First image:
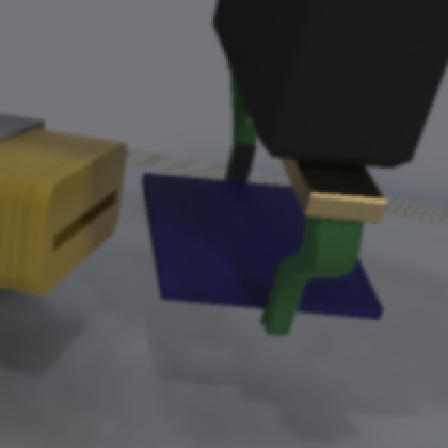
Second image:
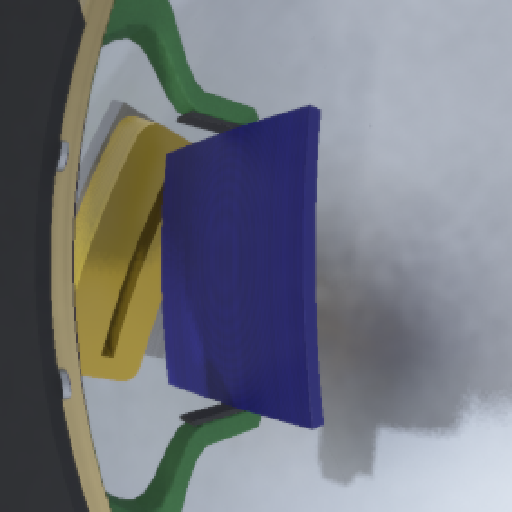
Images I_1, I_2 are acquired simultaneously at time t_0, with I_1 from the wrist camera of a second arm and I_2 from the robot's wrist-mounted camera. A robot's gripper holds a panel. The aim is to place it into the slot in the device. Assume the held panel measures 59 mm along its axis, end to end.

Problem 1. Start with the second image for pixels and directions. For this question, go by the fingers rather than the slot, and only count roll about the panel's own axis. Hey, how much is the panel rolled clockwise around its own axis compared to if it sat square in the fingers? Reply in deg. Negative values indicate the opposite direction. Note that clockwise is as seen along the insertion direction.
0.0
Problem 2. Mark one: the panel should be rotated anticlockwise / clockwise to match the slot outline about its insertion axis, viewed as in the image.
clockwise
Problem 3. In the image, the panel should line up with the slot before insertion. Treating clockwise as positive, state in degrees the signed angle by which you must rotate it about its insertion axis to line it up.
+15.9°
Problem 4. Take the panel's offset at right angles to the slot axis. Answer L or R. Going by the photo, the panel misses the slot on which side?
R
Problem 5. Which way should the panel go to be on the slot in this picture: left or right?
left
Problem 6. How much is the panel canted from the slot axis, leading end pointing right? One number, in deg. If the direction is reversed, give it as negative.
-16.2
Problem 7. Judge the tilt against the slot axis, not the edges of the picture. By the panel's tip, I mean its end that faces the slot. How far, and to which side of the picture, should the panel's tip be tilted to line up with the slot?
16.2° to the right
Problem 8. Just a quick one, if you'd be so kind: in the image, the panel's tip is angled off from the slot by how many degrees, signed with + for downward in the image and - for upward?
+12.2°
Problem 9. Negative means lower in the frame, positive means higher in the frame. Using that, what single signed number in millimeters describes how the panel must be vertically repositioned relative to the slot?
-1.8 mm
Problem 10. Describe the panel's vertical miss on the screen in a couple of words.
Too far up
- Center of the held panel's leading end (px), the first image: (150, 230)
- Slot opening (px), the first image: (88, 217)
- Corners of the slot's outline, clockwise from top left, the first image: (53, 236), (117, 188), (115, 202), (51, 253)
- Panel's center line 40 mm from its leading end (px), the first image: (286, 242)
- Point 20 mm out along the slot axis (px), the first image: (154, 229)
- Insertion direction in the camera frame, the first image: [-0.93, -0.19, 0.33]
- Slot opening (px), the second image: (136, 262)
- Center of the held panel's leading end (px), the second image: (165, 268)
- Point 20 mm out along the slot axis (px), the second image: (157, 286)
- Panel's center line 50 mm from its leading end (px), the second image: (278, 267)
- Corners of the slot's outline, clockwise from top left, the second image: (173, 161), (185, 167), (113, 358), (101, 355)
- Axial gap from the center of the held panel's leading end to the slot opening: 18.0 mm
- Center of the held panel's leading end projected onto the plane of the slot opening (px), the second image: (147, 249)
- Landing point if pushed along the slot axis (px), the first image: (92, 219)
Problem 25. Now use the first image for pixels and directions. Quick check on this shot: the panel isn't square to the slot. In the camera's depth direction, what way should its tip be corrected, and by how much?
Away from the camera, 19.9°
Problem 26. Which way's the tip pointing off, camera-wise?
Toward the camera.
